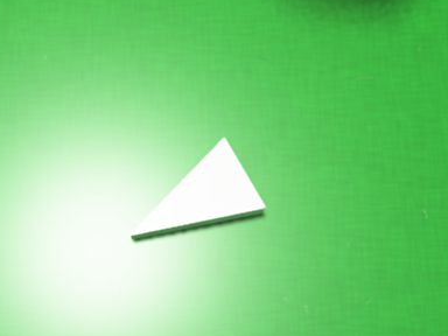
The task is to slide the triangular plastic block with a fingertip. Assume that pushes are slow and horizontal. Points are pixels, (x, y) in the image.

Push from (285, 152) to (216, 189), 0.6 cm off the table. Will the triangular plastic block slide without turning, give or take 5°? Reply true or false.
true
